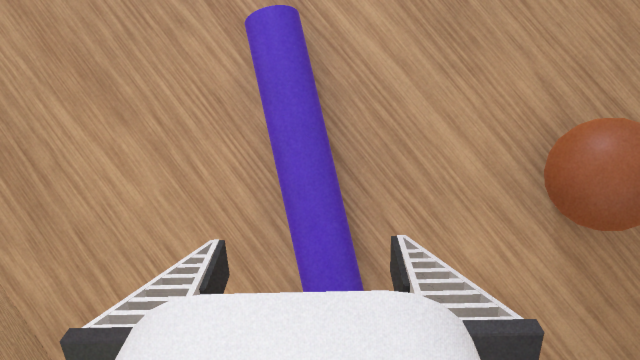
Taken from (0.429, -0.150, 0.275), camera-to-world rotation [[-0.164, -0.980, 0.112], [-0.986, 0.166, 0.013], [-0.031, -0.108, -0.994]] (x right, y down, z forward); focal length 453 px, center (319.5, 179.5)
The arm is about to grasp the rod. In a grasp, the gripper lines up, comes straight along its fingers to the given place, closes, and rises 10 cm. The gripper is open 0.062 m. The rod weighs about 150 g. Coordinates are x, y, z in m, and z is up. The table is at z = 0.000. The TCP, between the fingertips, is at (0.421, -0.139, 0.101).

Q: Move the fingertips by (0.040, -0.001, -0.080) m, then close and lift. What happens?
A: It's held firmly, and lifts cleanly.

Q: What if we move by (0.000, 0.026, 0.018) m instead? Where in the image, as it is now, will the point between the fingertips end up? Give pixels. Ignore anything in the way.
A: (230, 271)

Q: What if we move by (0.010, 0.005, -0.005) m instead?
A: (293, 231)

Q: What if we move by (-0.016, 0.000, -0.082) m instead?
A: (321, 275)
